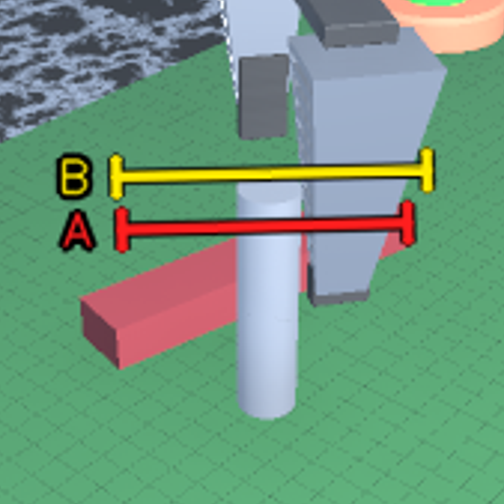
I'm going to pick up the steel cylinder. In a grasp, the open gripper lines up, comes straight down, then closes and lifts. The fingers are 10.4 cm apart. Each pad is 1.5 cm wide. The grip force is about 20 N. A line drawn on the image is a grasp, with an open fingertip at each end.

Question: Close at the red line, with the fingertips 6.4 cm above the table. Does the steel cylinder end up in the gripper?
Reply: No.
